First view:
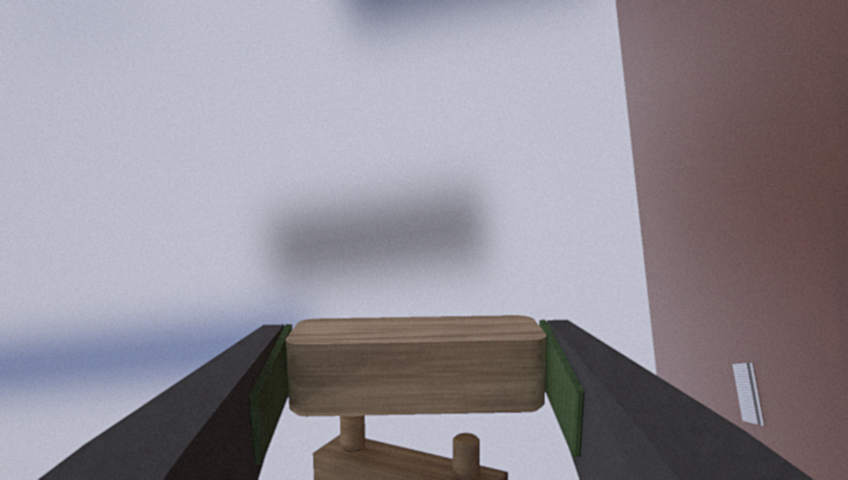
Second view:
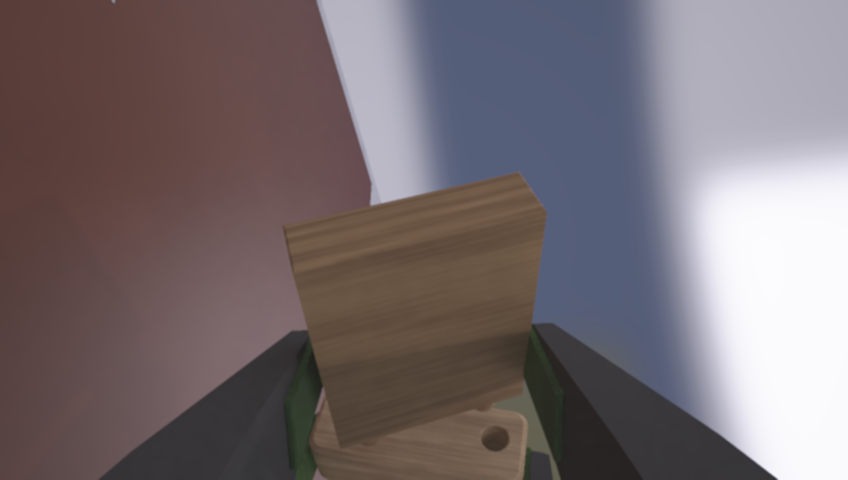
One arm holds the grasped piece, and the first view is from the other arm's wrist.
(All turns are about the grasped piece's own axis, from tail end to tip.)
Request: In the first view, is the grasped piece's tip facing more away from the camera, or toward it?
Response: toward
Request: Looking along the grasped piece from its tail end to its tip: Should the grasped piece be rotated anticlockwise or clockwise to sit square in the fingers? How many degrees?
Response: clockwise, 16°
